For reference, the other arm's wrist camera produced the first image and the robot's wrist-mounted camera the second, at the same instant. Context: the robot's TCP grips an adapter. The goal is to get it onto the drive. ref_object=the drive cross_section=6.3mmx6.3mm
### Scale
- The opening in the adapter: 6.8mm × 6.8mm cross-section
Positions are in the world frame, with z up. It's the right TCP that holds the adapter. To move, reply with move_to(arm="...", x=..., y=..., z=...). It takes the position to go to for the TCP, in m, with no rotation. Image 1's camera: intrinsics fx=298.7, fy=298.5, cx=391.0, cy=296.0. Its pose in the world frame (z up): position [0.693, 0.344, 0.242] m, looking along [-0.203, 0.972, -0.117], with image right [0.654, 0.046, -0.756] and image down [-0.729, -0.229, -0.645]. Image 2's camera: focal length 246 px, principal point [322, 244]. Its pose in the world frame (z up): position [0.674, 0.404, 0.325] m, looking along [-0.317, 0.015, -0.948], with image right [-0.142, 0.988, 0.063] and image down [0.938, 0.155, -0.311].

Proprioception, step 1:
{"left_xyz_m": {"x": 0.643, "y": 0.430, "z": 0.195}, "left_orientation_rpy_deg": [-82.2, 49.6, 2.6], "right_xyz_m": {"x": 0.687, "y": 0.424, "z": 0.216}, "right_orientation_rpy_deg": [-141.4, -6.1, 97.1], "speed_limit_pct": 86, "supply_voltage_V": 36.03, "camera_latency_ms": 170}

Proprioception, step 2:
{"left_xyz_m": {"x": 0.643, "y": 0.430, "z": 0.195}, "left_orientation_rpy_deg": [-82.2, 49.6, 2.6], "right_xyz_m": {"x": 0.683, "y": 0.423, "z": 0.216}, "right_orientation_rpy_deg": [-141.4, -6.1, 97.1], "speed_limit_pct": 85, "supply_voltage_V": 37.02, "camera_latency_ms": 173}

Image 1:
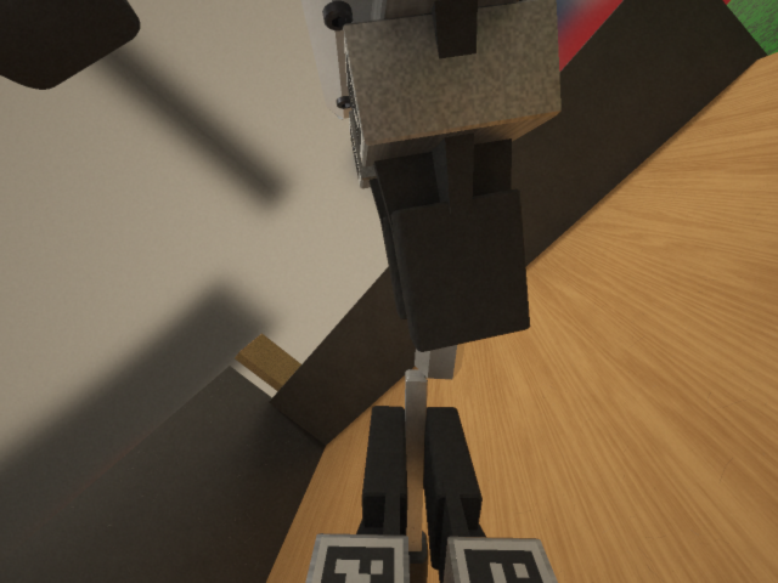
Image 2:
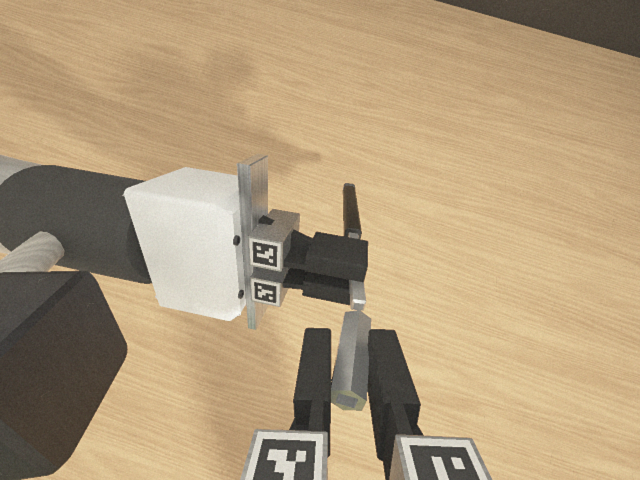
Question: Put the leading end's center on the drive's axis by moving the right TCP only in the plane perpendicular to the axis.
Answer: move_to(arm="right", x=0.679, y=0.423, z=0.221)
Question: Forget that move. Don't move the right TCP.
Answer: move_to(arm="right", x=0.683, y=0.423, z=0.216)
